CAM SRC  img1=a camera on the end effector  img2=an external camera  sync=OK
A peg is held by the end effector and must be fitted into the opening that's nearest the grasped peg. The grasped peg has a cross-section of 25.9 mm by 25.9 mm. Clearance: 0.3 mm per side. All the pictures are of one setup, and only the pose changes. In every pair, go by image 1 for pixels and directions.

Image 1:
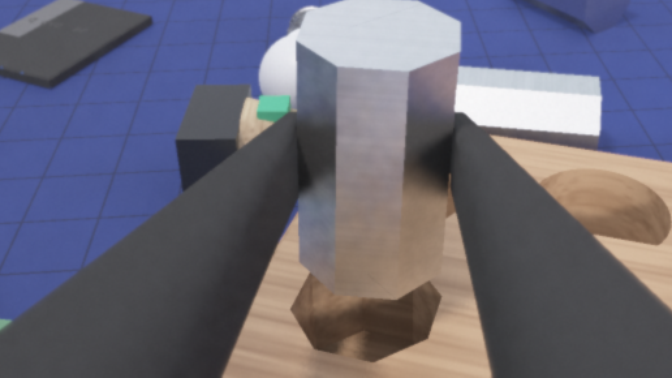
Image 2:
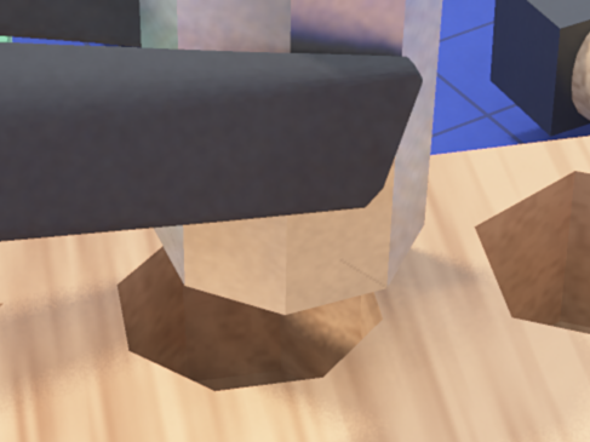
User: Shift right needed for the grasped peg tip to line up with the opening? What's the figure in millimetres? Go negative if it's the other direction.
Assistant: -1
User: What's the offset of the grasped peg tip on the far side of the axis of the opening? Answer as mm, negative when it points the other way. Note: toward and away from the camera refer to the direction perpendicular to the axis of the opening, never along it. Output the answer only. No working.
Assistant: 4
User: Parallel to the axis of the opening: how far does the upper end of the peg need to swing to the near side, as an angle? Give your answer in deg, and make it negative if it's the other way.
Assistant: 0
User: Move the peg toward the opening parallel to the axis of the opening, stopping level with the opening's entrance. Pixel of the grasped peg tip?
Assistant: (373, 287)

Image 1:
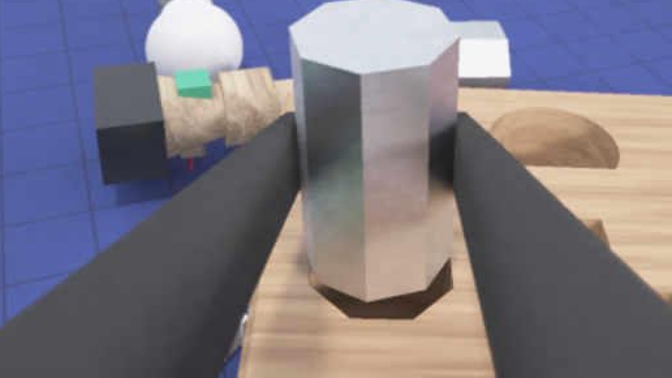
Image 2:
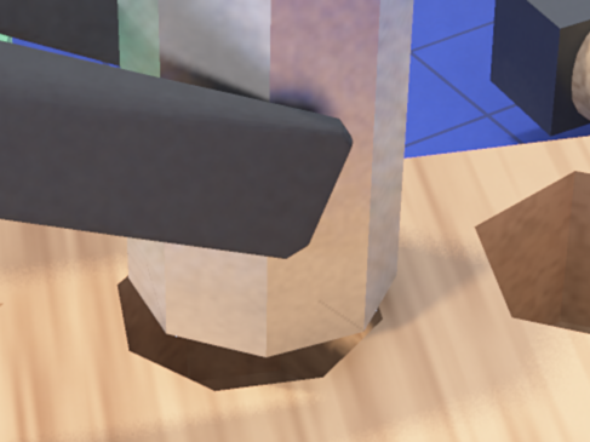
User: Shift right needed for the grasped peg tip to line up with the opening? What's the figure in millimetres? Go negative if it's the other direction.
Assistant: 1
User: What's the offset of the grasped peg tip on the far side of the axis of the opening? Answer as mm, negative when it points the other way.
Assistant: 2
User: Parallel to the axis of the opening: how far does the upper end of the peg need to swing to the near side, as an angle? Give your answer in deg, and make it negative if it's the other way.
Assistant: 2
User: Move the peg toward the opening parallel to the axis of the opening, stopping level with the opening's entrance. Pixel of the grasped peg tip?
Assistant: (376, 257)

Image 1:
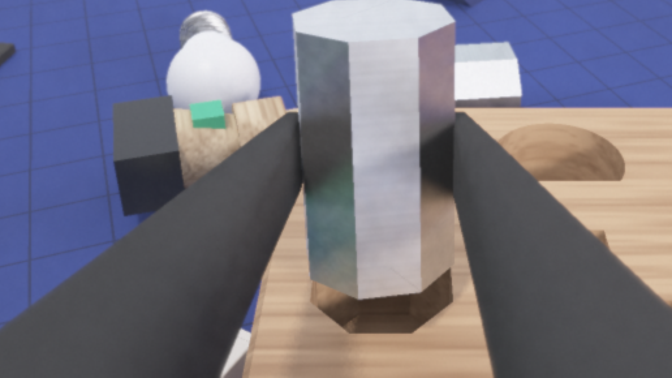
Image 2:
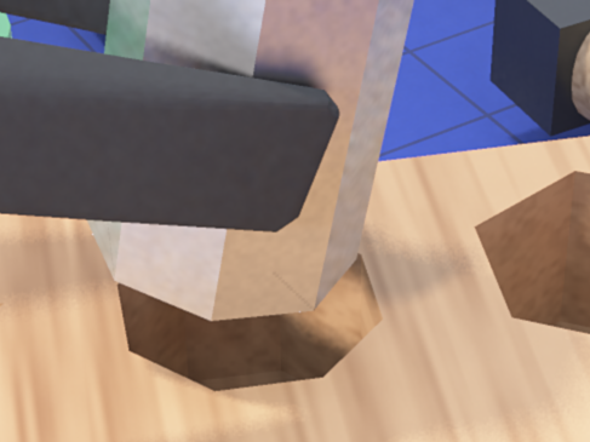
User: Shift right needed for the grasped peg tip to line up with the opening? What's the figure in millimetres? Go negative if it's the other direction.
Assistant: 1
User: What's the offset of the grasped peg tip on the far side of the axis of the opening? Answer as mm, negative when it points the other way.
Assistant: -2
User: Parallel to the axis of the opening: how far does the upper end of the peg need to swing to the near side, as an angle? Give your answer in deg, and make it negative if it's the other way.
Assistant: 10
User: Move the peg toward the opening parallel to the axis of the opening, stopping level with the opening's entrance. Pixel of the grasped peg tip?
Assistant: (379, 289)

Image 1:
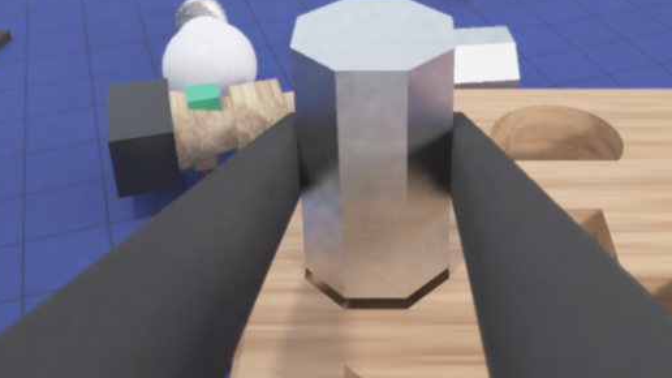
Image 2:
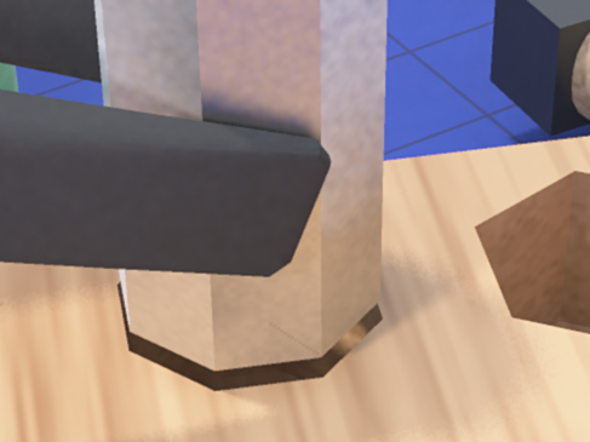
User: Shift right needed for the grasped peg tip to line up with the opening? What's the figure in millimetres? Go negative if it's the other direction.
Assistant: 0
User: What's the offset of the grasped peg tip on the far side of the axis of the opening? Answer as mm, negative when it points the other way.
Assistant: 0
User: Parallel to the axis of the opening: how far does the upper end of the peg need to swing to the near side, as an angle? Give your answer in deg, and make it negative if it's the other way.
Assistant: 0
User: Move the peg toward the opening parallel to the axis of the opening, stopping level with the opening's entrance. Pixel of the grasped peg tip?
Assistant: (377, 257)

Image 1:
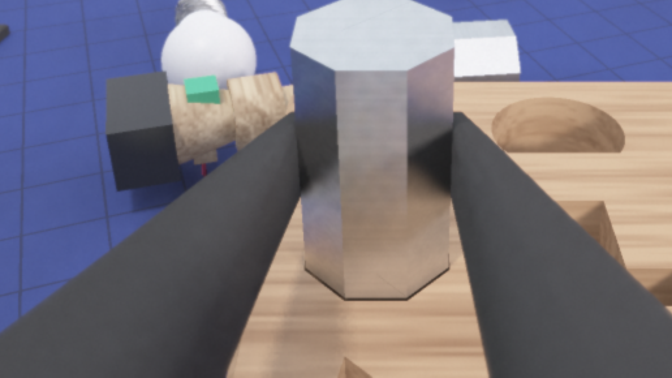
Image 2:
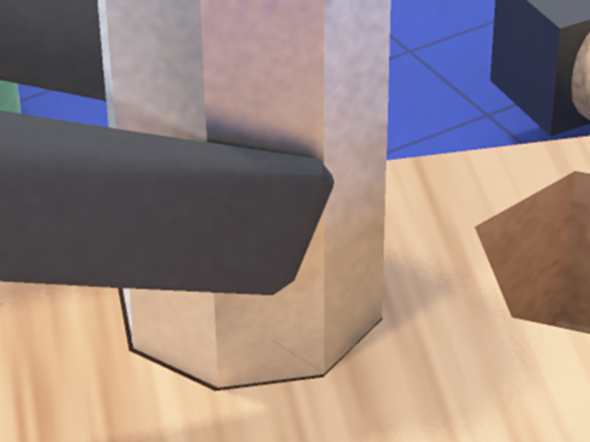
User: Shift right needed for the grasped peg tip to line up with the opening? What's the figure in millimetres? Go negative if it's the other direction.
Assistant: 0
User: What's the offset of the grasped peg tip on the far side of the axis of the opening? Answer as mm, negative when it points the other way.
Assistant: 0
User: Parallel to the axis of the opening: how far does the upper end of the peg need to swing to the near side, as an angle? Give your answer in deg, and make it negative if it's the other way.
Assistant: 0
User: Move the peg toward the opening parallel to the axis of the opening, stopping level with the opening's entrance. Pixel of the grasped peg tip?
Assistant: (377, 248)

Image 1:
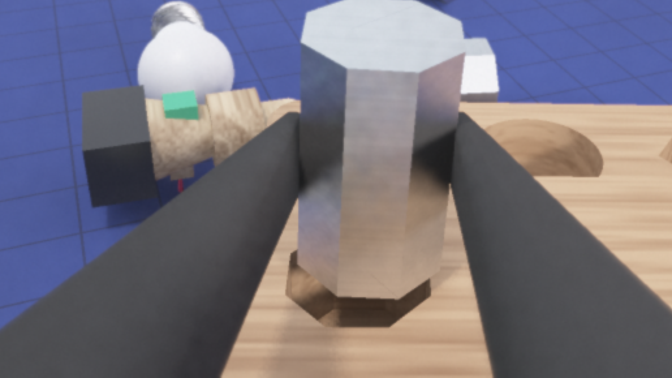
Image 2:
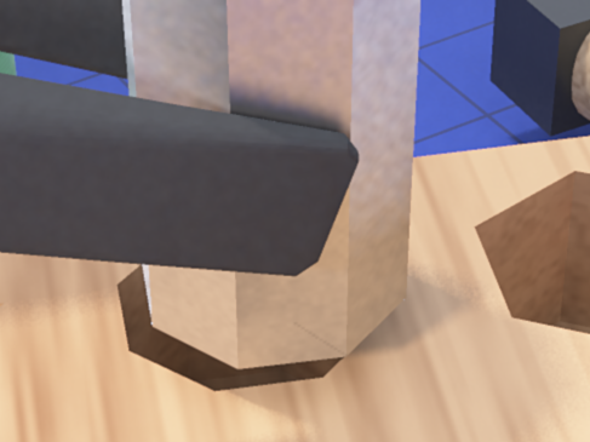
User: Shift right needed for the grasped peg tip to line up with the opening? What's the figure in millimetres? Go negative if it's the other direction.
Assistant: -2
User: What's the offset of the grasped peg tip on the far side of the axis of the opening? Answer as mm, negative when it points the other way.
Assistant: 2
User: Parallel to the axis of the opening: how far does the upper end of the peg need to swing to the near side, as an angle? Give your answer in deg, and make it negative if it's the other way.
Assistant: 0
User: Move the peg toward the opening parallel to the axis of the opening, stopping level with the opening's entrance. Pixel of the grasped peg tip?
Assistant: (369, 265)
